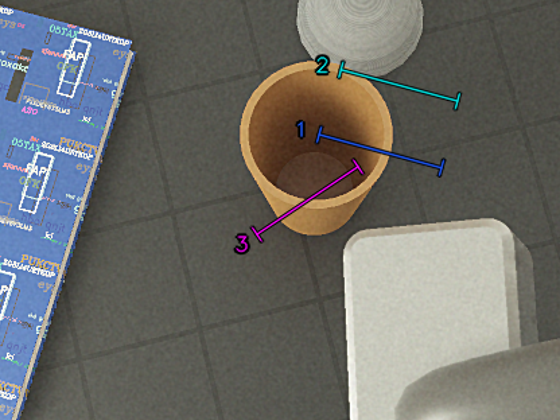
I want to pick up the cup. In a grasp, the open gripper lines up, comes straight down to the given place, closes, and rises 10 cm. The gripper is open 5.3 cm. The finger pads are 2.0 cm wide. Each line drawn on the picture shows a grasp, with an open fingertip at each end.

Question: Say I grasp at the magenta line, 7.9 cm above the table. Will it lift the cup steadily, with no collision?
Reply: No.
